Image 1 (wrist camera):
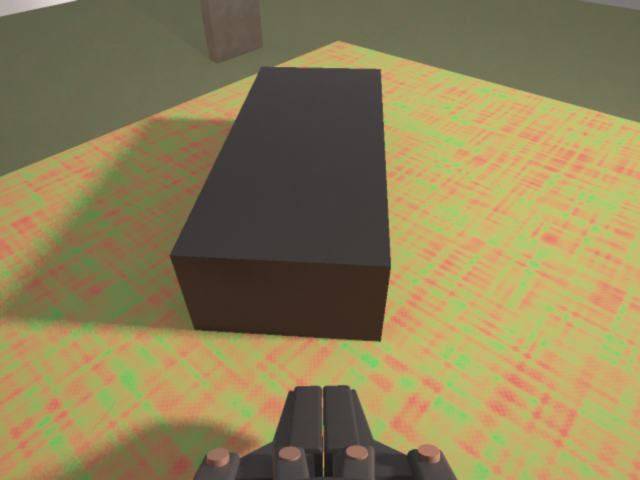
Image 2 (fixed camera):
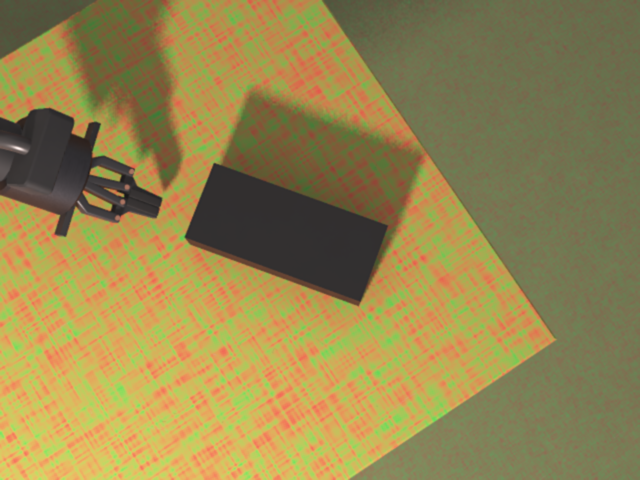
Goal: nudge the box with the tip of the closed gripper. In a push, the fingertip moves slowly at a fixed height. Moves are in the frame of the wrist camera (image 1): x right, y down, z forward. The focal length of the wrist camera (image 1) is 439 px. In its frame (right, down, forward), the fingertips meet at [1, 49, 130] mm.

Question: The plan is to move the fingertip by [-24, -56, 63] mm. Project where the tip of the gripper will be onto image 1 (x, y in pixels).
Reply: [267, 225]

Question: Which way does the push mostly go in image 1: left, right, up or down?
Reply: up

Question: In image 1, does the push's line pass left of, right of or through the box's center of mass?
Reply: Left of it

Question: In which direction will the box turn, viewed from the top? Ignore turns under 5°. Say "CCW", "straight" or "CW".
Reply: CW
